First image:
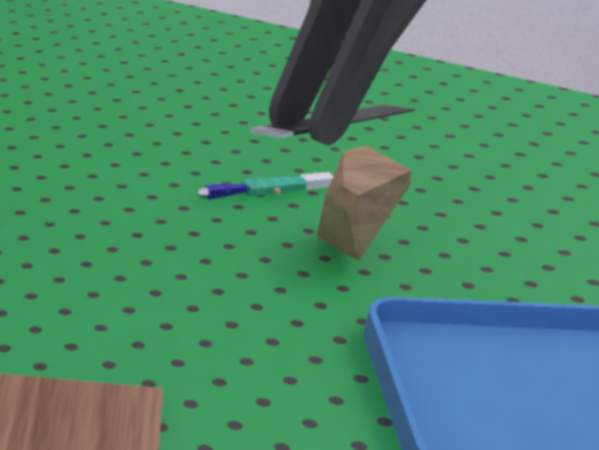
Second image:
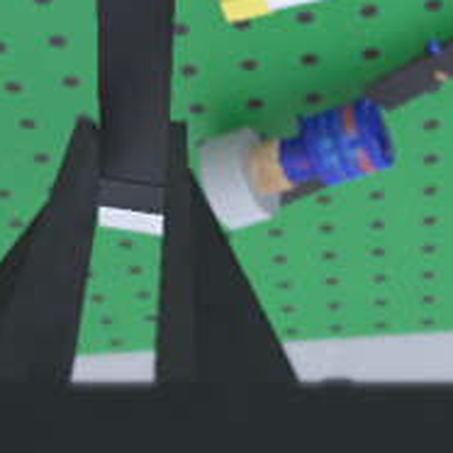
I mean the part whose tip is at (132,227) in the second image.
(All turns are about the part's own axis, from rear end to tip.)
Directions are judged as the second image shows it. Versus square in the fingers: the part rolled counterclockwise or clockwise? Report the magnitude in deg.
9 degrees clockwise

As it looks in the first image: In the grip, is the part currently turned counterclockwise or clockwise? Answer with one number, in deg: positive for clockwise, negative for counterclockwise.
-9

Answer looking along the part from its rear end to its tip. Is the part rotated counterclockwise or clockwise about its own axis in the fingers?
Clockwise
